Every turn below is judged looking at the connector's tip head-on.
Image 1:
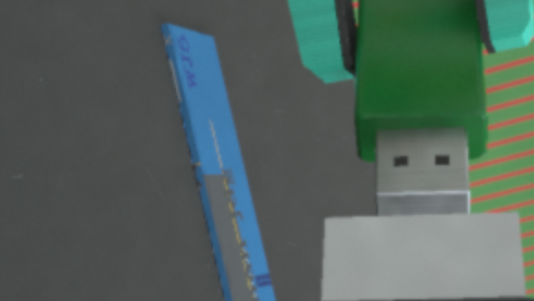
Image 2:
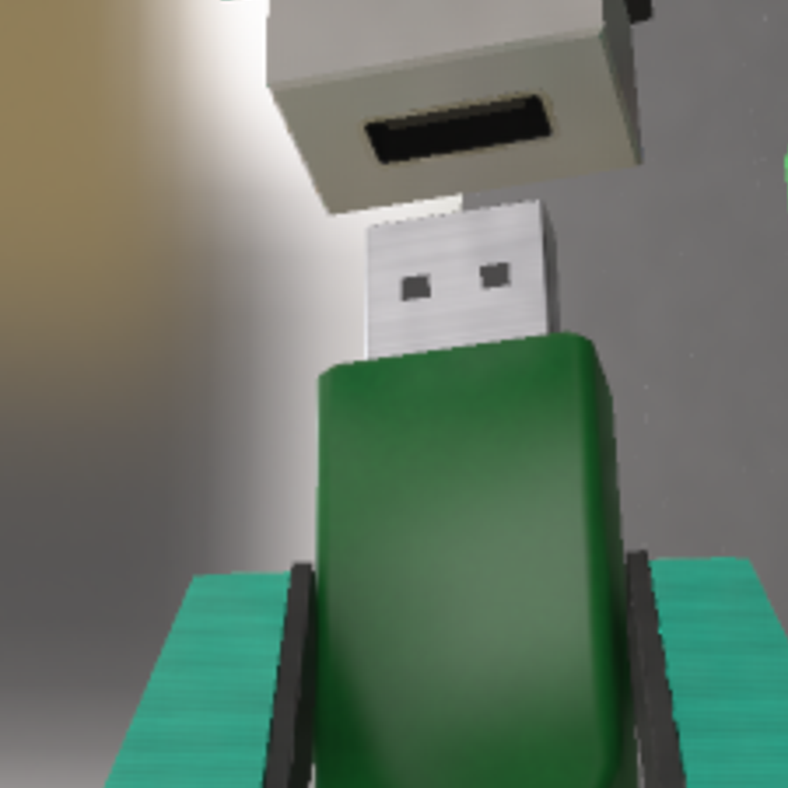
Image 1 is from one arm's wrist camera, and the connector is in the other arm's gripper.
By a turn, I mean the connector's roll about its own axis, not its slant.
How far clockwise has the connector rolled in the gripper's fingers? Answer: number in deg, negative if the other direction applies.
11
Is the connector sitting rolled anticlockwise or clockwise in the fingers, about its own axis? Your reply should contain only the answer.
Clockwise
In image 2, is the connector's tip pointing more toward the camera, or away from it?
Away
